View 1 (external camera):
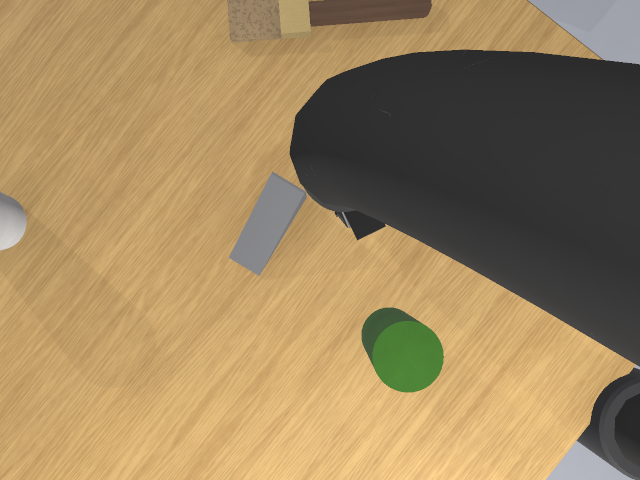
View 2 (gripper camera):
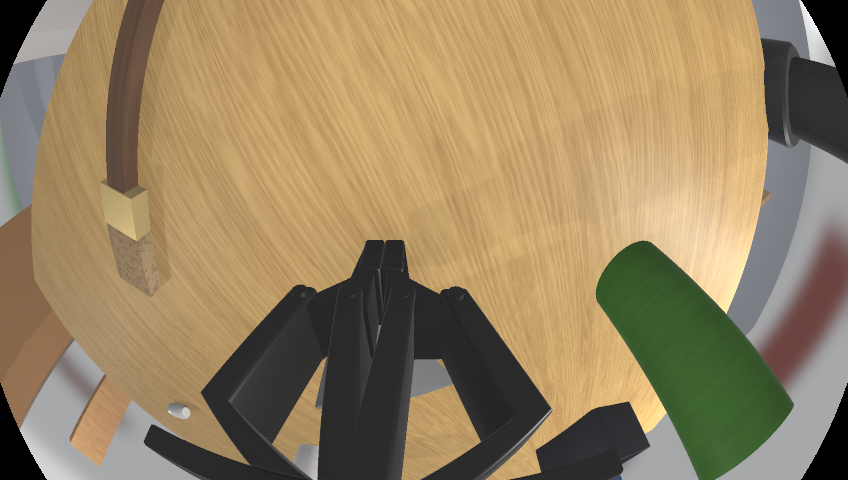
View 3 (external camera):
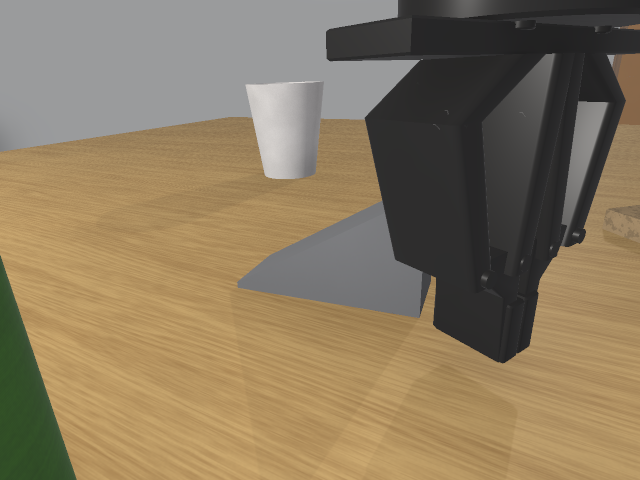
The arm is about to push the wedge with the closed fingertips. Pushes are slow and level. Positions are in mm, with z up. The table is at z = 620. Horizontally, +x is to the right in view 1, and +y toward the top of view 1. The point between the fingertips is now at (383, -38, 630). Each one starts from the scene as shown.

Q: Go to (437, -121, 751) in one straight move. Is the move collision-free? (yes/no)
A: yes

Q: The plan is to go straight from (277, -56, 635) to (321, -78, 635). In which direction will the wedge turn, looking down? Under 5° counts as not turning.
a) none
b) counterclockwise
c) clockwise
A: b

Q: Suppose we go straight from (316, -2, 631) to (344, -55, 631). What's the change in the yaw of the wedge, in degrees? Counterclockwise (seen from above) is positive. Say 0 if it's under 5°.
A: -52
